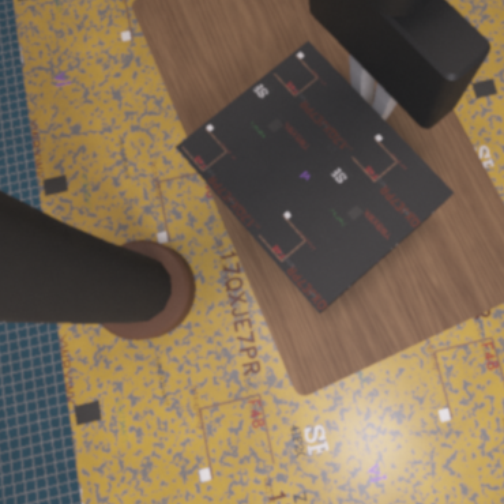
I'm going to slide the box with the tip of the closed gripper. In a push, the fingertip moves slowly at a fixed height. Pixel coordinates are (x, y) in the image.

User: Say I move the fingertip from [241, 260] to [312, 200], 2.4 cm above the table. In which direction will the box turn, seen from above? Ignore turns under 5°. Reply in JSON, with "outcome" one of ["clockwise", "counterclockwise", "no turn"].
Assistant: {"outcome": "no turn"}
